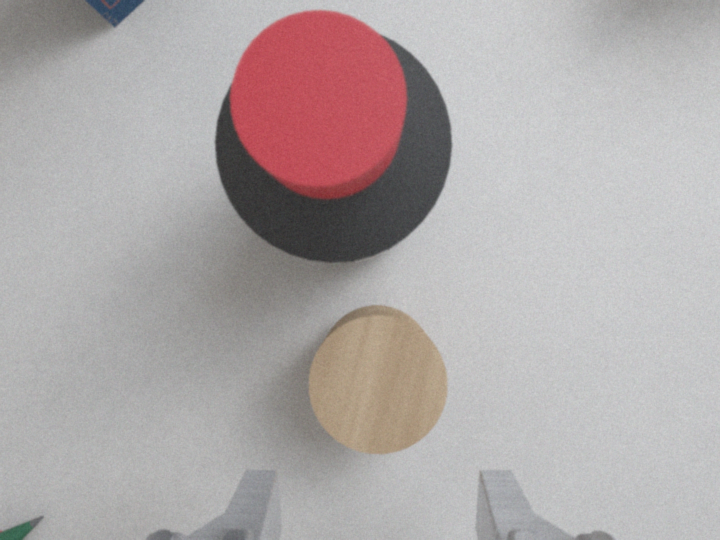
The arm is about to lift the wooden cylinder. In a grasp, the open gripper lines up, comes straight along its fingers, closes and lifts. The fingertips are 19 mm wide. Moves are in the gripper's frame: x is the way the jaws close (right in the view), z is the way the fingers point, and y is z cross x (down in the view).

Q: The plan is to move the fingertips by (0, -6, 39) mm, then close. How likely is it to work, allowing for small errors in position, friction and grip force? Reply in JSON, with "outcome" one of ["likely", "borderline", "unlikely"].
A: {"outcome": "likely"}

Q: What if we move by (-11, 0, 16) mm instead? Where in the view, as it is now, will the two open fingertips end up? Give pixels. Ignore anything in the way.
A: (249, 458) and (427, 458)
